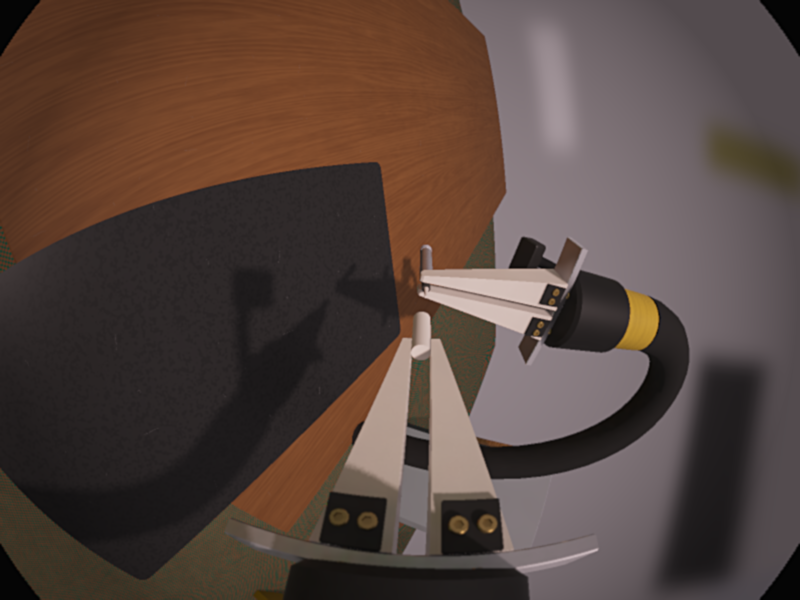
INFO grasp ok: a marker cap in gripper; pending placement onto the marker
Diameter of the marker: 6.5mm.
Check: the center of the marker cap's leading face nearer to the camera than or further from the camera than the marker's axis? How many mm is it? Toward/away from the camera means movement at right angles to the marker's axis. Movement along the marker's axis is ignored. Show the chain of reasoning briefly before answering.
Leading end at (421, 318), marker at (426, 296)
Gap along the axis ≈ 21.9 mm
Pushed straight on, it lands at (422, 299)
Its miss has a component of 2.7 px further from the camera
Scale that way ≈ 1.33 px/mm
Offset = 2.7 / 1.33 = 2.0 mm
Answer: further, 2.0 mm
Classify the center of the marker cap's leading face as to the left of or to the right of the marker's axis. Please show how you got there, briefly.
Leading end at (421, 318), marker at (426, 296)
Gap along the axis ≈ 21.9 mm
Pushed straight on, it lands at (422, 299)
Its miss has a component of 3.9 px to the left
Scale that way ≈ 1.55 px/mm
Offset = 3.9 / 1.55 = 2.5 mm
Answer: left
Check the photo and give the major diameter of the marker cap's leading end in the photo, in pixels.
17 px
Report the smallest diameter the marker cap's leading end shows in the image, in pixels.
14 px
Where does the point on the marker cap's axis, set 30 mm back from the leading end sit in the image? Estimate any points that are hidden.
(421, 351)
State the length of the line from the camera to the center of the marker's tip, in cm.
18.8 cm
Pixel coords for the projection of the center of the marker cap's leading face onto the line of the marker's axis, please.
(426, 315)
